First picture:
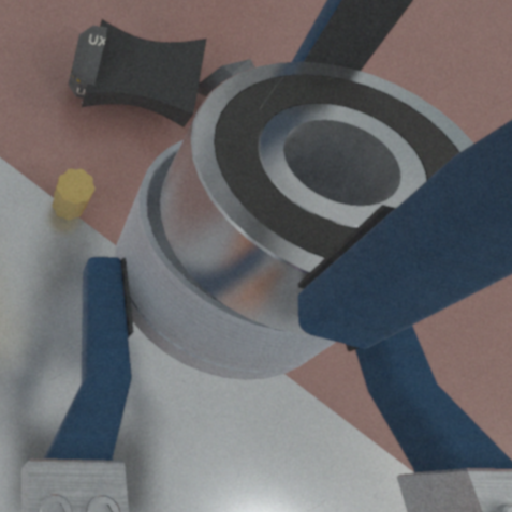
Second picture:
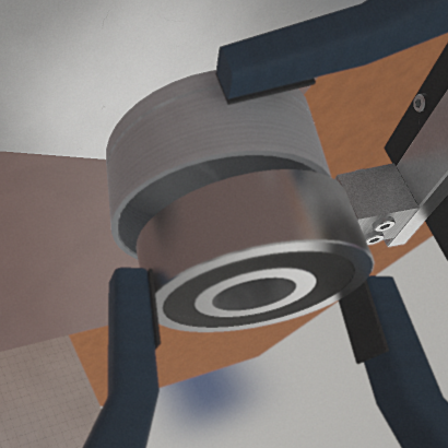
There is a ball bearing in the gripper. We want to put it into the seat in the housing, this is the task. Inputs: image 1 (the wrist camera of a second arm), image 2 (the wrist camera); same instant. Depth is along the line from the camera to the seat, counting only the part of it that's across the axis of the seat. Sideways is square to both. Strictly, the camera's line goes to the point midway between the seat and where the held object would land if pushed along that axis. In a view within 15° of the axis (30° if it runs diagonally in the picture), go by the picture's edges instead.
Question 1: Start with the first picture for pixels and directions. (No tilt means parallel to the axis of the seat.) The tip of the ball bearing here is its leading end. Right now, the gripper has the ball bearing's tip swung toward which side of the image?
Left

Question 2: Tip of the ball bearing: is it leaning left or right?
Left.

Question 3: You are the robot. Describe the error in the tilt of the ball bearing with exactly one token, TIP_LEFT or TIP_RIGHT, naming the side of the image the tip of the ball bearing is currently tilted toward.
TIP_LEFT

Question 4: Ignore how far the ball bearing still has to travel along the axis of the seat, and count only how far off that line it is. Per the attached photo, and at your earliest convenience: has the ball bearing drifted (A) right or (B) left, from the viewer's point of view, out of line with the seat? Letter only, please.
A

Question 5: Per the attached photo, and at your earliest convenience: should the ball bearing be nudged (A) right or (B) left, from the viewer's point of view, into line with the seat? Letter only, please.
B

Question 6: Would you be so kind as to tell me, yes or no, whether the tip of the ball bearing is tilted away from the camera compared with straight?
Yes

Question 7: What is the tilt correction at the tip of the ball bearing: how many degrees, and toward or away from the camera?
3° toward the camera

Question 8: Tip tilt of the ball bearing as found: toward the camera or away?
As found, the tip is tilted 3° away from the camera.

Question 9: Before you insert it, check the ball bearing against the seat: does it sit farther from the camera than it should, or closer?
Closer

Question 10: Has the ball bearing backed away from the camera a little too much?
No

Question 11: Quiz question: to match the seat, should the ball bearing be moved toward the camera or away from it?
Away from it
